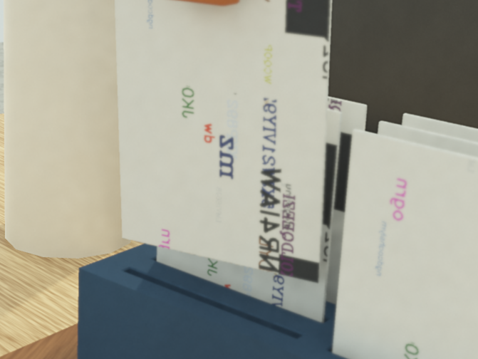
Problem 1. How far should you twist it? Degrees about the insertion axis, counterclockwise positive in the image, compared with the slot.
-11.4
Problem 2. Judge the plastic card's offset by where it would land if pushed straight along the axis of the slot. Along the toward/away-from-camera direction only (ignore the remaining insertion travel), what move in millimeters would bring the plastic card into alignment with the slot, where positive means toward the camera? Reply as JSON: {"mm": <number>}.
{"mm": -1.0}
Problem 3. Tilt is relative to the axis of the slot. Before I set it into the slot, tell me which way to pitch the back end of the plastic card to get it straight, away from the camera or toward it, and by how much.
Away from the camera by 3.7°
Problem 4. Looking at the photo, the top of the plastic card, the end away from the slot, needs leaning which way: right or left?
right
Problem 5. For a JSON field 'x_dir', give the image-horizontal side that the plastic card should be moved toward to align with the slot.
left
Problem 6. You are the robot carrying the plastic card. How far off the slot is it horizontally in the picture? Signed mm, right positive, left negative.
+1.7 mm
